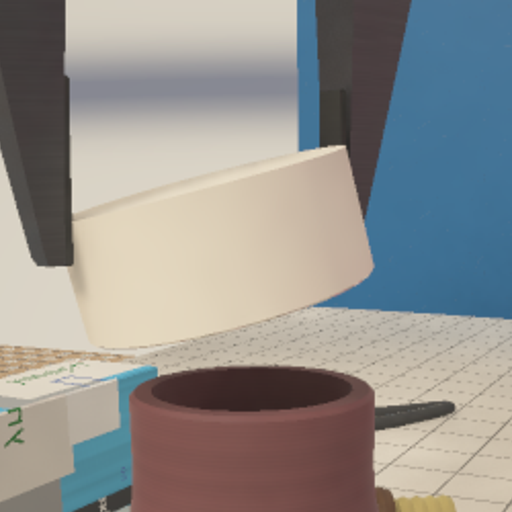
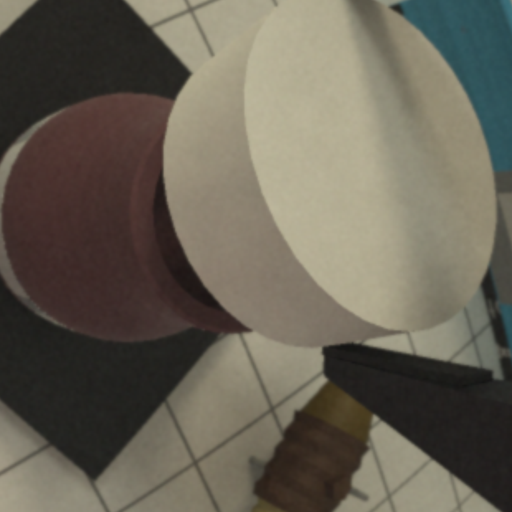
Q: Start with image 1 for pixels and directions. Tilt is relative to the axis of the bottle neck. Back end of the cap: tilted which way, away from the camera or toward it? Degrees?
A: Toward the camera, 4°
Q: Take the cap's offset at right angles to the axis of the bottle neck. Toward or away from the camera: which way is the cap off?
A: Toward the camera
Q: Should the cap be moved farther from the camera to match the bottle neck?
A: Yes
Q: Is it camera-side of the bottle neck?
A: Yes.
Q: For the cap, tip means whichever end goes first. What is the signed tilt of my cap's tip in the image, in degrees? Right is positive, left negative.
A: 14°
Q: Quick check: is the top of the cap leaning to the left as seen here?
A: Yes.
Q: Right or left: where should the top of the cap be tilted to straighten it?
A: right
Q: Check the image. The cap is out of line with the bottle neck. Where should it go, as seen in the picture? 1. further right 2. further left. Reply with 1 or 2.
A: 1
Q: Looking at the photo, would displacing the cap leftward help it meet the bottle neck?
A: No
